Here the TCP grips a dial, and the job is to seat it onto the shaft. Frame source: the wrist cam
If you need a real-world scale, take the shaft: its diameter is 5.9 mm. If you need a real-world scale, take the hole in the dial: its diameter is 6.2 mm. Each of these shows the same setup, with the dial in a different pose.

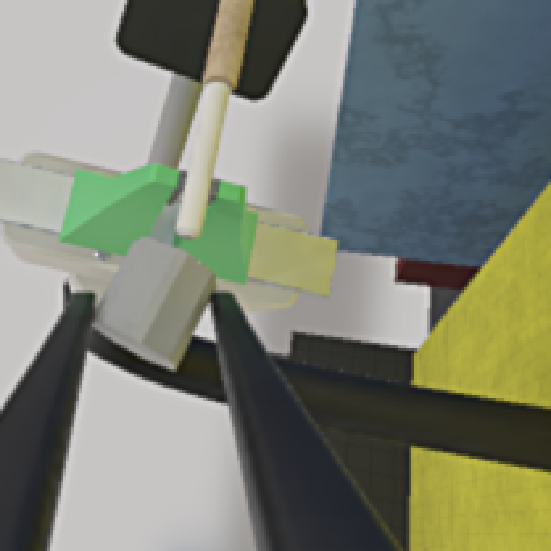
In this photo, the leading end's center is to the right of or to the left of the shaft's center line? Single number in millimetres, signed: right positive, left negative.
-1.1
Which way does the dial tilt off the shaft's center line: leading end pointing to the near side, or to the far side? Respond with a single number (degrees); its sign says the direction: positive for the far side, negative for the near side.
0.0

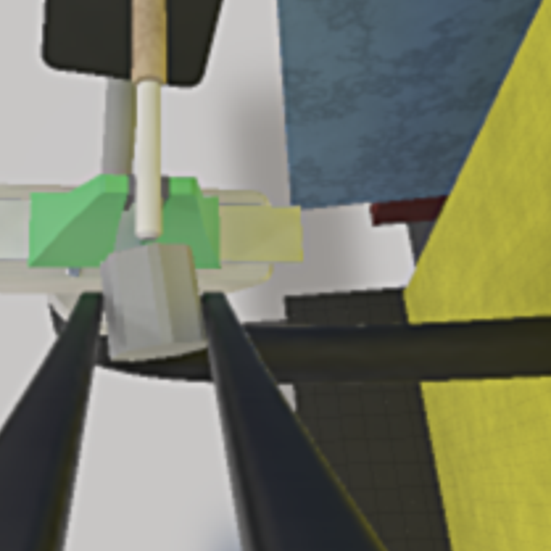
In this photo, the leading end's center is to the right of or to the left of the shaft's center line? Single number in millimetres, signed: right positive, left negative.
-0.4
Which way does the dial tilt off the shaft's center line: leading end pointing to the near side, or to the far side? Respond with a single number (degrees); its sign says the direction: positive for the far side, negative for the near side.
0.3

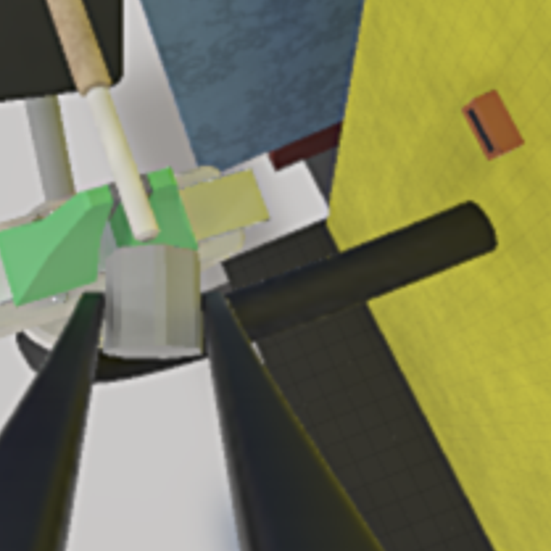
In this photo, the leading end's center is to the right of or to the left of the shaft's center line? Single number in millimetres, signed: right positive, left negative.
-0.3
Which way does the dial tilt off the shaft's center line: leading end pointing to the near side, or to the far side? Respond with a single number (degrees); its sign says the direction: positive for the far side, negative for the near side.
2.4

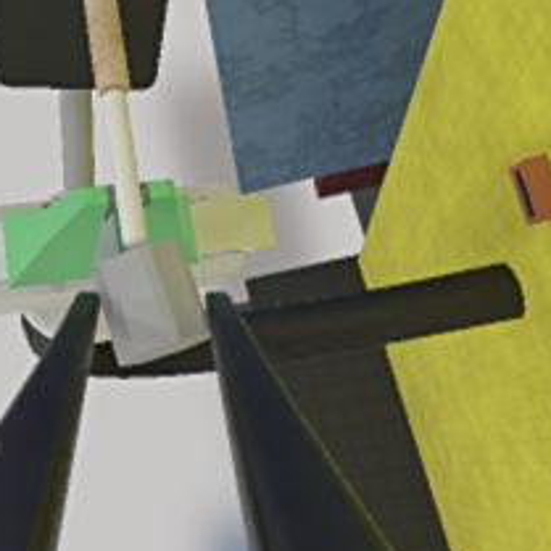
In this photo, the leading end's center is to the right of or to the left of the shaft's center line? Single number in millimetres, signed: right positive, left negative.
0.0
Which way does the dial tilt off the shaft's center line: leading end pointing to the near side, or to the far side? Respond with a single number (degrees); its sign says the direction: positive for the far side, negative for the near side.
-0.6

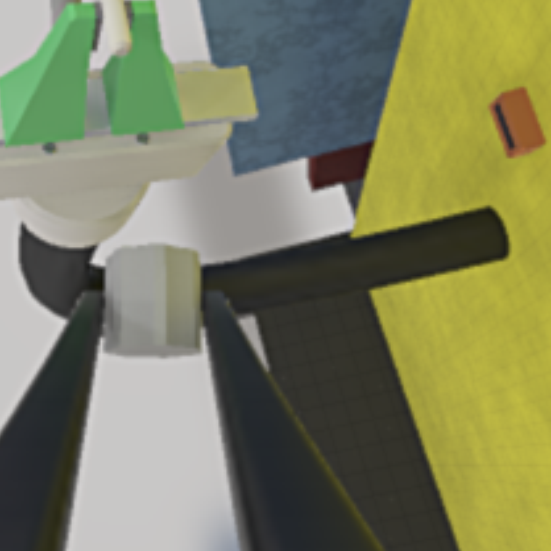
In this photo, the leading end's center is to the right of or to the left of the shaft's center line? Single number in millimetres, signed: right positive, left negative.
-1.1

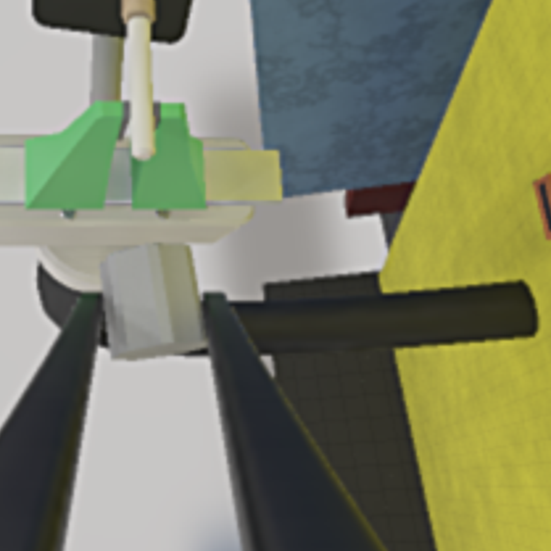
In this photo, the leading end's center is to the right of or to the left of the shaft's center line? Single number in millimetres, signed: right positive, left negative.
0.0
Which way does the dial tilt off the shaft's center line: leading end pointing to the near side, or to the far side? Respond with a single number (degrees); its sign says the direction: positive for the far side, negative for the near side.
0.2

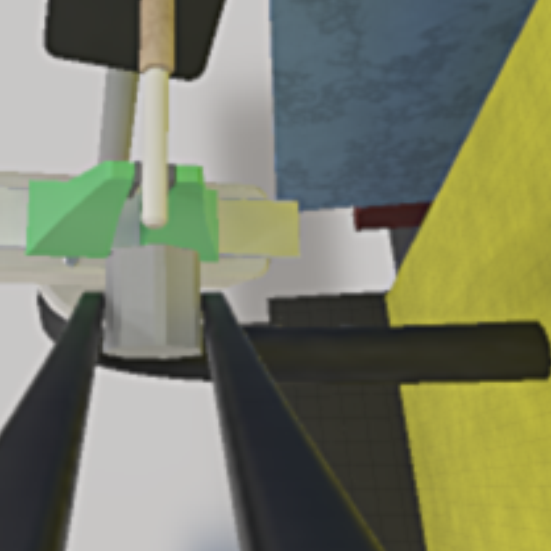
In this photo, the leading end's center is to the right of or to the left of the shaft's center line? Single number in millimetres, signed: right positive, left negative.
0.0
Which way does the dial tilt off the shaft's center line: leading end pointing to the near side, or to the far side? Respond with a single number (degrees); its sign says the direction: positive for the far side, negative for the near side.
0.0

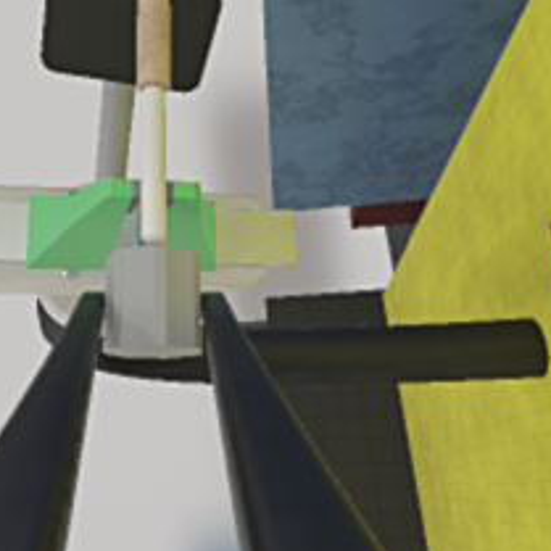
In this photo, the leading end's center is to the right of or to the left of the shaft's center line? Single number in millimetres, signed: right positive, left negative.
0.0
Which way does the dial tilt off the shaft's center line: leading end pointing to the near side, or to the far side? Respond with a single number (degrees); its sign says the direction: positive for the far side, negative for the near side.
0.0
